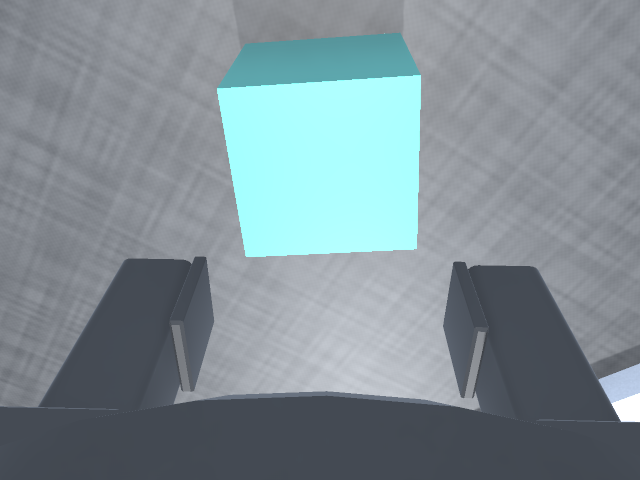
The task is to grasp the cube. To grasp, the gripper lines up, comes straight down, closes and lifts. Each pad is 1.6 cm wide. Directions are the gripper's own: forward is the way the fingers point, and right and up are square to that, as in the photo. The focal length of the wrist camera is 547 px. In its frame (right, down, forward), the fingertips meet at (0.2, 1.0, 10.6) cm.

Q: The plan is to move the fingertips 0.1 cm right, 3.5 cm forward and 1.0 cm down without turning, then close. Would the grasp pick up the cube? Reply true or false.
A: false
